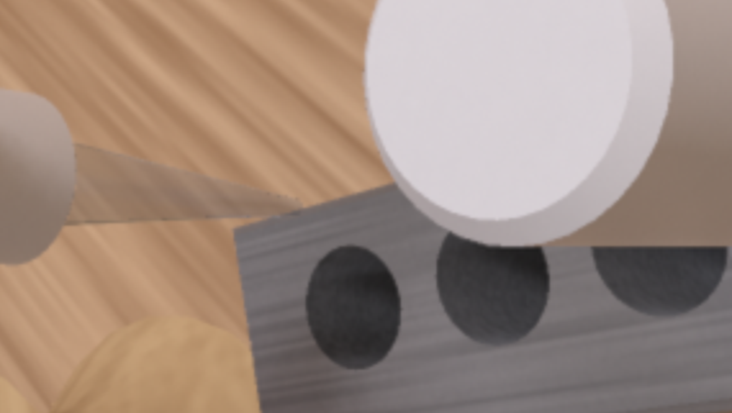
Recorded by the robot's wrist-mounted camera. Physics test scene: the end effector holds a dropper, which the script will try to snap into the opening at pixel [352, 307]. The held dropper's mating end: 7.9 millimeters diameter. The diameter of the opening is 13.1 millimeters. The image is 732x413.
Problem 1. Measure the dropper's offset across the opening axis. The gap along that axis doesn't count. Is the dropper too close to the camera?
Yes.

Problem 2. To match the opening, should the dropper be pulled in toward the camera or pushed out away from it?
Pushed out

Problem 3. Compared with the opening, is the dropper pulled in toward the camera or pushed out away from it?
Pulled in

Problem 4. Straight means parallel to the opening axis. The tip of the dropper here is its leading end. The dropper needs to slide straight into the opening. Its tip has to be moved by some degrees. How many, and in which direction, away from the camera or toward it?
4.0 degrees, toward the camera.

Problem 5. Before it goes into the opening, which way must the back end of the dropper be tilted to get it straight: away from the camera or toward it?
The back end must be tilted 4.0° away from the camera.

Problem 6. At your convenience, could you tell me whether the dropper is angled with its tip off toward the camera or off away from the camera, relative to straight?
Away

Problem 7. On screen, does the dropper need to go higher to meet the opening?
No

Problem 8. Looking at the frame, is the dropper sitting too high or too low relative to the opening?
Too high

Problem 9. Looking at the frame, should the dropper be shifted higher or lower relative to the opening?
Lower

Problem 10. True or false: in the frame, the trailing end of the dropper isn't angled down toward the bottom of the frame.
True
